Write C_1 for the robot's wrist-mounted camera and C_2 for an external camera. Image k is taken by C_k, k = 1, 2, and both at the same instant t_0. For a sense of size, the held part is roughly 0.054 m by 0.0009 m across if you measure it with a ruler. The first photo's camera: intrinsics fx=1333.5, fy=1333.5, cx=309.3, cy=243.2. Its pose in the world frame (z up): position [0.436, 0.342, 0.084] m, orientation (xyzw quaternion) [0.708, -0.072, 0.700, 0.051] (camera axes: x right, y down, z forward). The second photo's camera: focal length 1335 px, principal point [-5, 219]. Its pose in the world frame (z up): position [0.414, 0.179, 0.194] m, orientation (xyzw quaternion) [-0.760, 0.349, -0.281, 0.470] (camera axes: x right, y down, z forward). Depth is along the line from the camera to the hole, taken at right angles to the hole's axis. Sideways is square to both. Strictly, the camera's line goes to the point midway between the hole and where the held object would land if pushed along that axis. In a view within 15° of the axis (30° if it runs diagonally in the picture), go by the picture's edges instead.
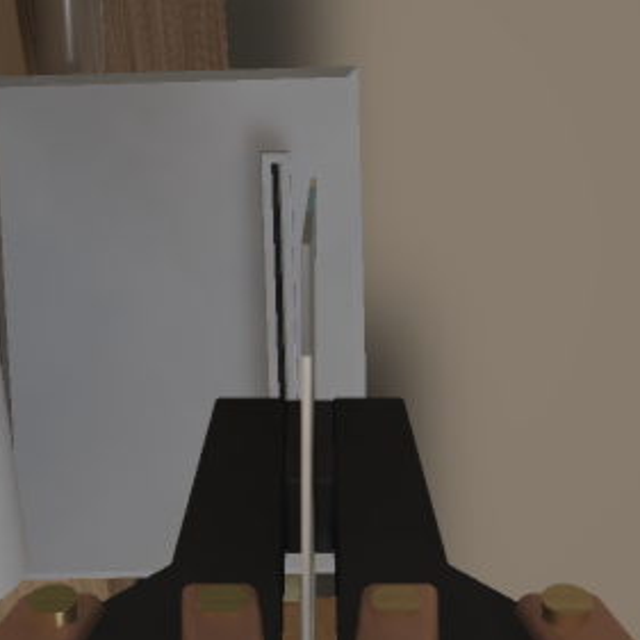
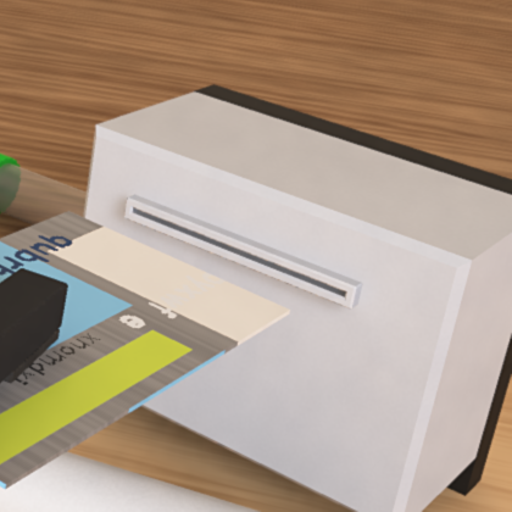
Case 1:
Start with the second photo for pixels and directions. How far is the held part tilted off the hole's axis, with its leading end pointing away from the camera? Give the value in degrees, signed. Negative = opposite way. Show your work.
If it were straight, the held part would be seen about 37° from end-on
It's seen about 37° from end-on
Its rear end leans 37 - 37 = 0°
Answer: 0
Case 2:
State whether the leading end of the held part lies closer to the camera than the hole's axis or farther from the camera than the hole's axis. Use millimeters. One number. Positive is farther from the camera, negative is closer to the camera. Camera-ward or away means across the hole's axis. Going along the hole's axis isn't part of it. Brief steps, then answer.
Leading end at [173, 259], hole at [232, 250]
Gap along the axis ≈ 26.6 mm
Pushed straight in, it lands at [240, 226]
Its miss has a component of 18.3 px closer to the camera
Scale that way ≈ 3.81 px/mm
Offset = 18.3 / 3.81 = 4.8 mm
Answer: -4.8
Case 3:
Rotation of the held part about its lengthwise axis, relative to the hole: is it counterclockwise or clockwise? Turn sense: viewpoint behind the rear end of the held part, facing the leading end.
Clockwise
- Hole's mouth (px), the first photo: [279, 316]
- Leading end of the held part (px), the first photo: [313, 349]
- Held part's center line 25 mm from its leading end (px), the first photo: [312, 385]
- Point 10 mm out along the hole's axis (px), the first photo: [277, 326]
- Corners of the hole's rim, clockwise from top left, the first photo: [271, 169], [278, 169], [287, 460], [280, 460]
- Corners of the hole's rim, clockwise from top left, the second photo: [135, 209], [340, 290], [339, 296], [134, 214]
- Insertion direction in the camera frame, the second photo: [0.64, -0.25, 0.72]
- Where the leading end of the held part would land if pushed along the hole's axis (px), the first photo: [314, 320]
